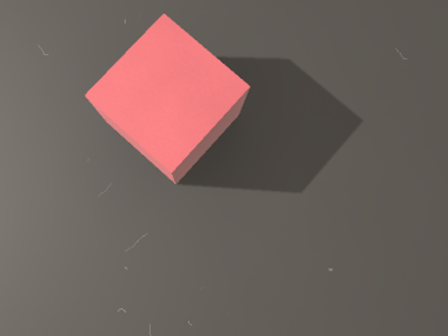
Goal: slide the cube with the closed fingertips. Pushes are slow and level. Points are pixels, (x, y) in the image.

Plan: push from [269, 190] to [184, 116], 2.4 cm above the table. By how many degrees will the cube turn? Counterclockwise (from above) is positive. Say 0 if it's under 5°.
0
